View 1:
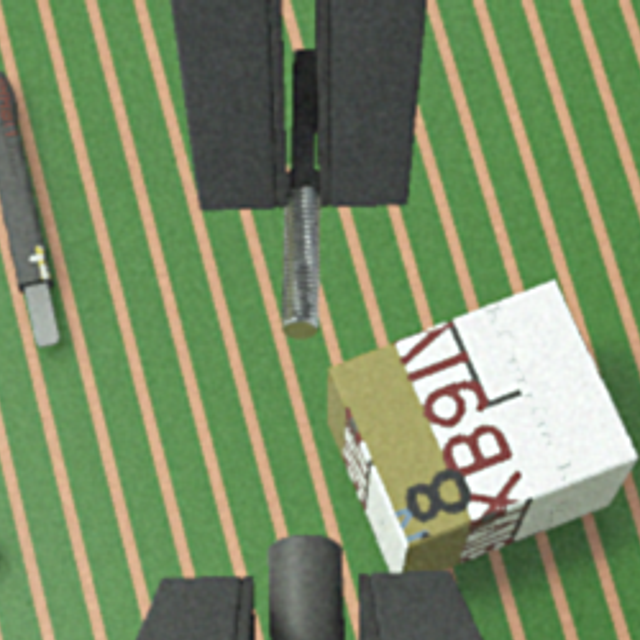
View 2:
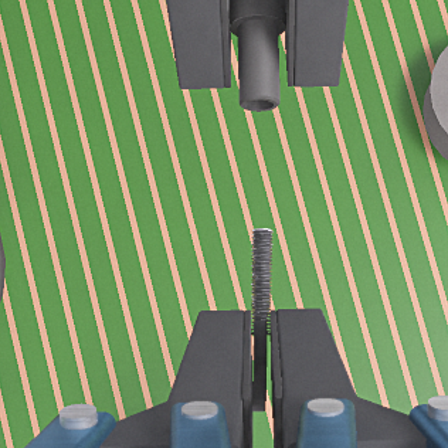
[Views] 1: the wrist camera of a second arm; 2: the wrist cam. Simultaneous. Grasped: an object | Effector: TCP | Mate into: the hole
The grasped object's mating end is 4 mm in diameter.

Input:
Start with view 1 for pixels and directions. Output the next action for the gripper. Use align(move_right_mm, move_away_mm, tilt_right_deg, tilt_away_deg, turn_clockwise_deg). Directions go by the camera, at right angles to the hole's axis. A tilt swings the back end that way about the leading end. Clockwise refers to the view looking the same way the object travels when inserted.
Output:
align(0.0, 1.5, -2, -3, 0)
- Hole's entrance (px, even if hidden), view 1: x=305, y=546
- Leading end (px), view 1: x=299, y=330
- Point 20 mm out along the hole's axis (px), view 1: x=300, y=367
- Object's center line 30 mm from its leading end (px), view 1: x=304, y=91
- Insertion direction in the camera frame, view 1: [0.02, 0.96, -0.26]
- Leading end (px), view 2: x=262, y=230
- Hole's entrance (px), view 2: x=259, y=105
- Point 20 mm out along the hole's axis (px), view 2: x=262, y=213
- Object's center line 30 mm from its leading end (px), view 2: x=259, y=395
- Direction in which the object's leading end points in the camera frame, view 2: [0.02, -1.00, -0.02]
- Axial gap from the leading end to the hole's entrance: 23.5 mm
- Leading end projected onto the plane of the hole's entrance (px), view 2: x=259, y=102
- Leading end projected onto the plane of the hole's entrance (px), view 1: x=305, y=541
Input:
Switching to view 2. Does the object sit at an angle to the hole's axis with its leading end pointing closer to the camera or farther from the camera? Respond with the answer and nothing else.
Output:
Closer
